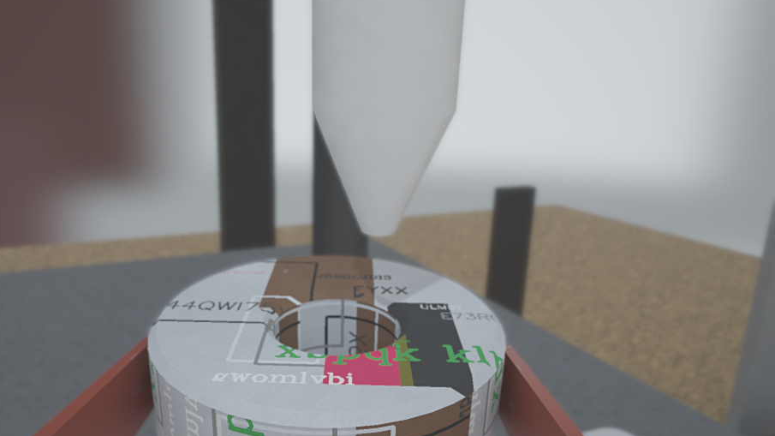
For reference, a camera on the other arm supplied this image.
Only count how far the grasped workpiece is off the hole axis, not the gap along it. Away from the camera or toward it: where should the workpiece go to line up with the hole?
Away from it
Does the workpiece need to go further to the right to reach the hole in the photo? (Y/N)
N
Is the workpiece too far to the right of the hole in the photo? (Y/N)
Y
